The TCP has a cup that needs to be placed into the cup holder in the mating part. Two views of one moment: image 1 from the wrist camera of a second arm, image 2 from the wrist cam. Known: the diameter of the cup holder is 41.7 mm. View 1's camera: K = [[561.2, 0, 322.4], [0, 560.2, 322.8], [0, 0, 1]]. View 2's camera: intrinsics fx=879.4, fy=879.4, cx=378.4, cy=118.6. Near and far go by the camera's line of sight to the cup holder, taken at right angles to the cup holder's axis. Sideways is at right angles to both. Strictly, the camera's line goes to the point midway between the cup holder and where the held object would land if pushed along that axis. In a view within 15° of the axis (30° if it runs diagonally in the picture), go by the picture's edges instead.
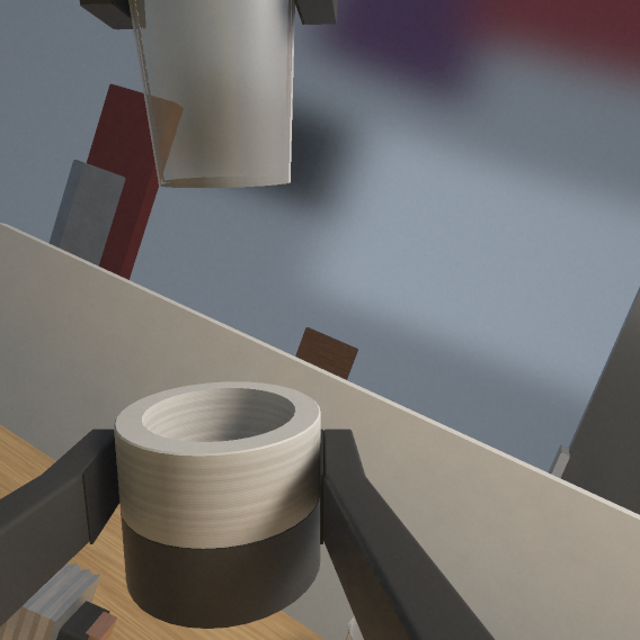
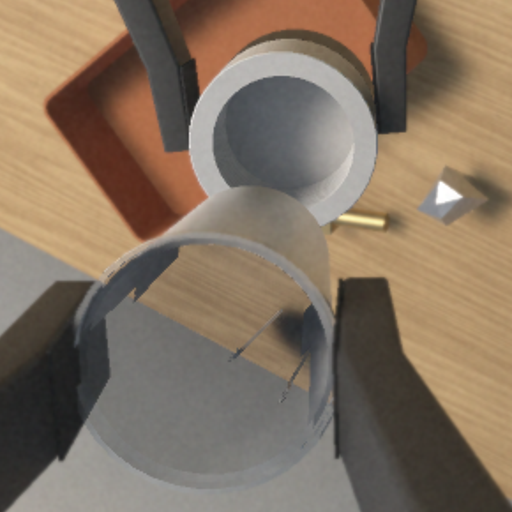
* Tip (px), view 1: (225, 183)
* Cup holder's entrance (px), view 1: (220, 411)
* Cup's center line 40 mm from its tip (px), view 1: (214, 19)
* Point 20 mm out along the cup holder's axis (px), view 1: (217, 341)
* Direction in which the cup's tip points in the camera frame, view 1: [0.02, 0.95, 0.30]
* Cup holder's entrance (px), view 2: (283, 145)
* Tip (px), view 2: (252, 261)
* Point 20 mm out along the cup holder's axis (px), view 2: (275, 165)
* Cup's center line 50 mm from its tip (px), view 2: (213, 347)
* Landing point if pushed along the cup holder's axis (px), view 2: (280, 177)
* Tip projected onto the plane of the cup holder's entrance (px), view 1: (233, 399)
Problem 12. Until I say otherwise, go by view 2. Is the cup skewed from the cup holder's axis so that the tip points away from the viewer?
Yes
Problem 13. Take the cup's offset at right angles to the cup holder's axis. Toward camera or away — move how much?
9.8 mm toward the camera.
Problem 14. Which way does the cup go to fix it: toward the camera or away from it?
Toward the camera, 9.8 mm.
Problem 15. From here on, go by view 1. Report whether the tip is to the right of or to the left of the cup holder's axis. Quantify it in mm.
Right, 3.7 mm
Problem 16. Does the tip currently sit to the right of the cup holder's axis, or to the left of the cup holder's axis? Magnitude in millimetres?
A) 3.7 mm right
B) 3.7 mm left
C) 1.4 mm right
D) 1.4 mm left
A
